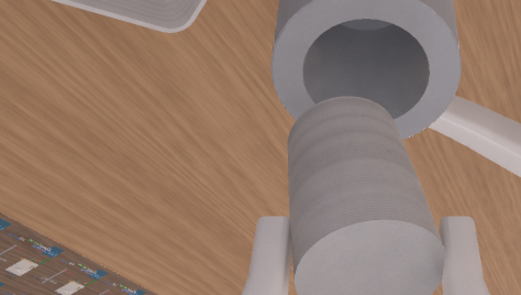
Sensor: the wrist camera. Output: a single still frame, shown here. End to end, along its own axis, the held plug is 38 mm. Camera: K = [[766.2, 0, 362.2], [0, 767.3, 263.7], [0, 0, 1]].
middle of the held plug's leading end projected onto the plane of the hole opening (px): (343, 107)
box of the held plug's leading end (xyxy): [287, 96, 396, 183]
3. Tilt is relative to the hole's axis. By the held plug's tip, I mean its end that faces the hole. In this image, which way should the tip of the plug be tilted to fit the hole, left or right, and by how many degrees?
Right, 9 degrees
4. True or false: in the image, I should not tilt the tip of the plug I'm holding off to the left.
True
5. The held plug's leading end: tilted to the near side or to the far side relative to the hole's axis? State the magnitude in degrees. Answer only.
far side, 2 deg
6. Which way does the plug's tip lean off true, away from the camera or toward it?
Away
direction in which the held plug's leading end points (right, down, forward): [-0.16, -0.74, 0.65]
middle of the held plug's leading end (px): (342, 142)
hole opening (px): (366, 75)
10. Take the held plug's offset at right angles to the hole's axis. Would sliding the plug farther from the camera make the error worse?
Yes
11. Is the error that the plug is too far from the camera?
Yes
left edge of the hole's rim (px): (302, 73)
